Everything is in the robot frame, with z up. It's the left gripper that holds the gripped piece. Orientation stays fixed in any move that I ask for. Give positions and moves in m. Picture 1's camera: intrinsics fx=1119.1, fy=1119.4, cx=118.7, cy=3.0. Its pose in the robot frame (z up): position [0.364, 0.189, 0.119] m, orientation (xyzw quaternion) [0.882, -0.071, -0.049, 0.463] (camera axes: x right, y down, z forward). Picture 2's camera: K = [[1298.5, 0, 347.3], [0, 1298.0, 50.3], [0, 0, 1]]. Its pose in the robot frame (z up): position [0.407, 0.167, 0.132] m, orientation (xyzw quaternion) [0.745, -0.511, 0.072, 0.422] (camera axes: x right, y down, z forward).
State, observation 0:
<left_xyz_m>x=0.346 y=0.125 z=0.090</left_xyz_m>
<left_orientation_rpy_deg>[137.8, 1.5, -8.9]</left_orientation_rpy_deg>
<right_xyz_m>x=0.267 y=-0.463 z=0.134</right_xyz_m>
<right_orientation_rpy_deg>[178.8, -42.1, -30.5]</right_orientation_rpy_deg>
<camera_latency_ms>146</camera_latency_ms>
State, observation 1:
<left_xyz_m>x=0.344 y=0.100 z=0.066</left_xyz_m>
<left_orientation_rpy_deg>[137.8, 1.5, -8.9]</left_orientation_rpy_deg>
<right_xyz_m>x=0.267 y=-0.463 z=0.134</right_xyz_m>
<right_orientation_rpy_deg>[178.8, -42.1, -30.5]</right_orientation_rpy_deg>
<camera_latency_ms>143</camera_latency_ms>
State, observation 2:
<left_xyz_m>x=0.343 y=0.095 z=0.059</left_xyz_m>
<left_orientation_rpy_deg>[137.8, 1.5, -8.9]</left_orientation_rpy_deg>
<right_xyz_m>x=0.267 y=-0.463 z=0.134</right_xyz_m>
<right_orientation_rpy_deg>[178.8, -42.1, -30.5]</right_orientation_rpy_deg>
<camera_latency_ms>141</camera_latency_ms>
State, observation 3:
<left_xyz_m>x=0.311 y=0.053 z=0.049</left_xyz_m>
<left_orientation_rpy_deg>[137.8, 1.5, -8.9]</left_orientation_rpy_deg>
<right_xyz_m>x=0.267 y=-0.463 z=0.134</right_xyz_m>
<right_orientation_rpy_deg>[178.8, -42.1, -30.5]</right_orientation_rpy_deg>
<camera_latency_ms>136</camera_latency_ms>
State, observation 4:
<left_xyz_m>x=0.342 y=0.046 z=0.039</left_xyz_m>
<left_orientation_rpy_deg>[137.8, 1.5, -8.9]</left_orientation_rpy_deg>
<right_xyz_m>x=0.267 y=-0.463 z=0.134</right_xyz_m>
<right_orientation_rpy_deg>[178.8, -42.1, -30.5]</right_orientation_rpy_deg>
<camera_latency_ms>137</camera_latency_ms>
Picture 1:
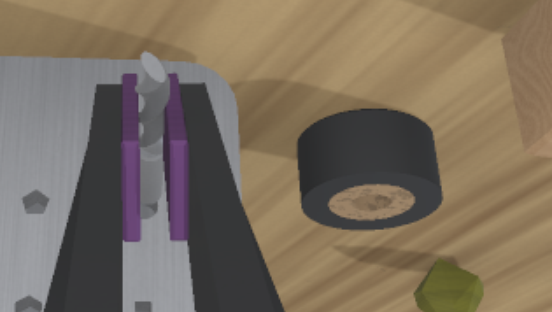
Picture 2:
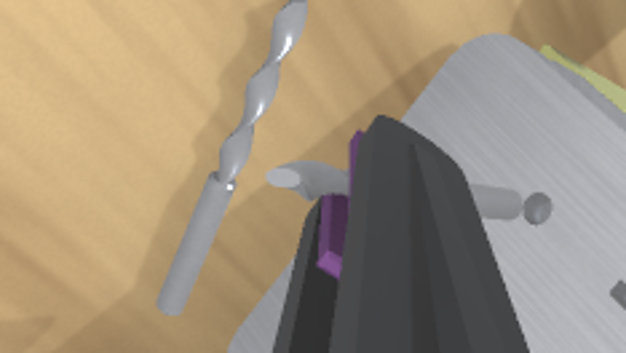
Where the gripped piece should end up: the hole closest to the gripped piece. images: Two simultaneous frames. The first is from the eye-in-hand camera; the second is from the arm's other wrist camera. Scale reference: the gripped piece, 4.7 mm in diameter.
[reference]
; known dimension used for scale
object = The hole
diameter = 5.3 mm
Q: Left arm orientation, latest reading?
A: [137.8, 1.5, -8.9]
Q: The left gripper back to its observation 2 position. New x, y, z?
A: x=0.343 y=0.095 z=0.059
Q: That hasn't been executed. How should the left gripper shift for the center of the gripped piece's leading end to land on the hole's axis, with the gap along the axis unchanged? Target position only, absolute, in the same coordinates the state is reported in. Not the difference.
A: x=0.342 y=0.046 z=0.036
